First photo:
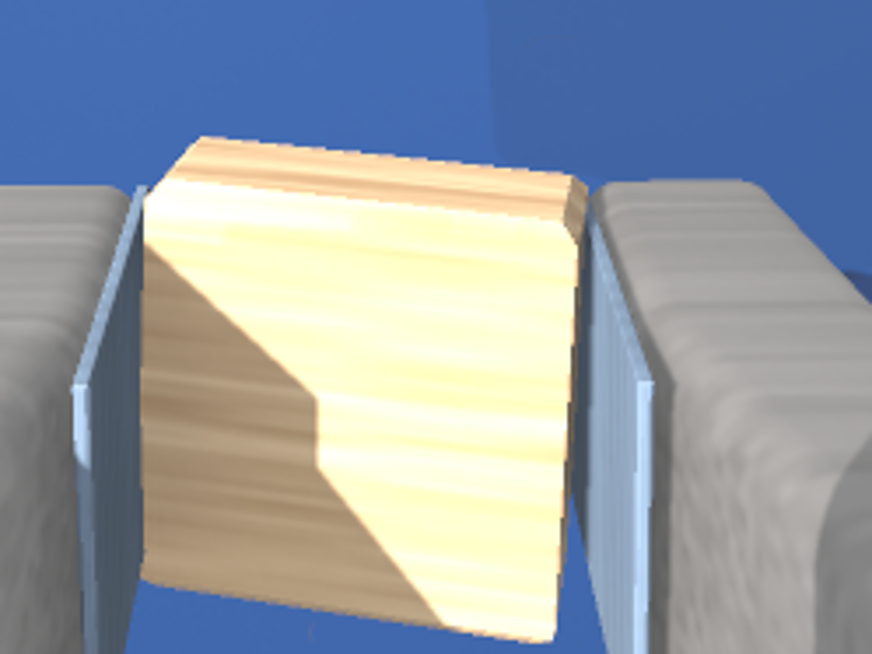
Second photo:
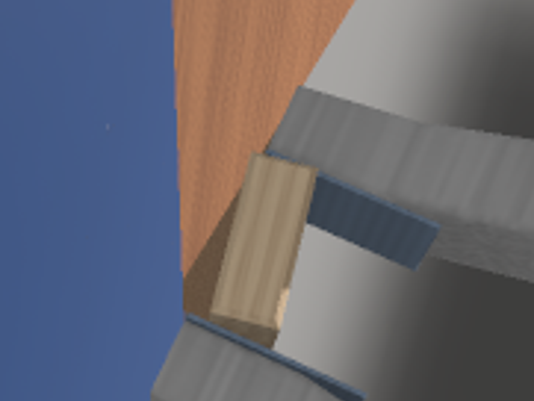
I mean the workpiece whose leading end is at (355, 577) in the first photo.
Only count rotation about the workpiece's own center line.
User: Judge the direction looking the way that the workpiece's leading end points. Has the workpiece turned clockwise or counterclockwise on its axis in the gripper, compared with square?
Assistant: clockwise
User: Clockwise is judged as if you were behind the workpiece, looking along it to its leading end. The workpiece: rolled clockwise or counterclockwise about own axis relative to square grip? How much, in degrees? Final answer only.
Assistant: 11° clockwise
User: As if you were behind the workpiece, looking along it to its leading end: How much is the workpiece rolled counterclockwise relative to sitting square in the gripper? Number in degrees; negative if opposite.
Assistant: -11
